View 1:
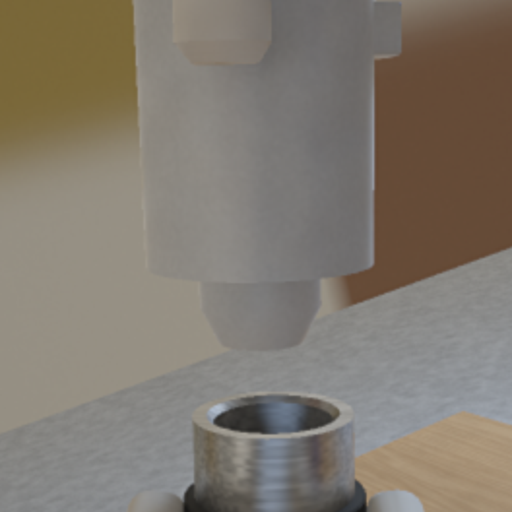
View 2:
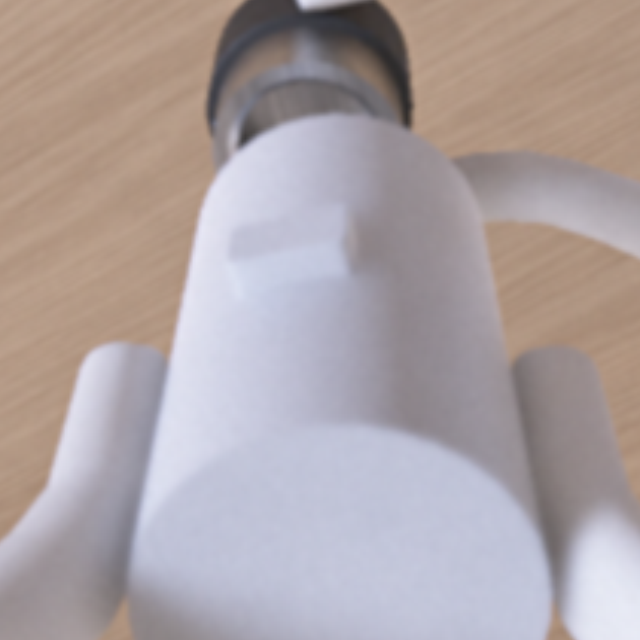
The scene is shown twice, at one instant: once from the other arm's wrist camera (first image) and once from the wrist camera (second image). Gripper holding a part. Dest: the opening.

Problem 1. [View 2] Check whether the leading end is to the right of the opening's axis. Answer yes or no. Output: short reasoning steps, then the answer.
Leading end at [341, 200], opening at [307, 151]
Gap along the axis ≈ 10.1 mm
Pushed straight in, it lands at [341, 157]
Its miss has a component of 33.6 px to the right
Scale that way ≈ 9.4 px/mm
Offset = 33.6 / 9.4 = 3.6 mm
Answer: Yes
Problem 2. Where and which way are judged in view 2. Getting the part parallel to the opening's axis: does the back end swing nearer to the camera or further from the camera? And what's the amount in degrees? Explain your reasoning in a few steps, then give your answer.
If it were straight, the part would be seen about 27° from end-on
It's seen about 27° from end-on
Its back end leans 27 - 27 = 0°
Answer: 0°
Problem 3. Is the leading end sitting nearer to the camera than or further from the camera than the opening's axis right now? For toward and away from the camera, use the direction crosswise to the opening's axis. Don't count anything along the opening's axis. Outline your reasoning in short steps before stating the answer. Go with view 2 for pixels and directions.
View 2: leading end at [341, 200], opening at [307, 151]
View 1: leading end at [261, 341], opening at [273, 413]
Let g be the gap along the axis, d the offset away from view 2's camera, and s the offset to the right in view 2
s ≈ 3.6 mm
In view 2 it looks 4.8 mm out along the axis: 0.42 g + 0.91 d - 0.02 s = 4.8
In view 1 it looks 8.7 mm out along the axis: 0.96 g + 0.05 d - 0.28 s = 8.7
Solving: g = 10.1 mm, d = 0.7 mm
Answer: Further
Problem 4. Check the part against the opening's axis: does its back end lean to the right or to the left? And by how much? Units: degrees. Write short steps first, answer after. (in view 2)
Leading end at [341, 200]
50 mm back along its center line: [339, 519]
If it were straight, that would be at [339, 519]
The difference has a component of 0.0 px to the right
At about 14.05 px/mm, that's 0.0 / 14.05 = 0.0 mm
Its back end leans asin(0.0 / 50) = 0° that way
Answer: 0°
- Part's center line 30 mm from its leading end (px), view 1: [256, 90]
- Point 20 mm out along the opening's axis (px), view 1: [270, 256]
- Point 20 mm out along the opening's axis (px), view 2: [303, 240]
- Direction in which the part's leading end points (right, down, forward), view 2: [0.01, -0.35, 0.94]
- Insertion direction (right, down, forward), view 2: [0.01, -0.35, 0.94]
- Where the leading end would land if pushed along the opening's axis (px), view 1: [263, 421]
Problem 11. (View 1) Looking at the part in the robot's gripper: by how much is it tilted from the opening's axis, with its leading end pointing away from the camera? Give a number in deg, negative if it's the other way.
0
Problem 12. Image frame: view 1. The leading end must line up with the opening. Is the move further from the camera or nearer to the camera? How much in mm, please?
Further, 3.4 mm
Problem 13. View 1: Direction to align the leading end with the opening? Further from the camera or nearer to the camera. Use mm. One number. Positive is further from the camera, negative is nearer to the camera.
+3.4
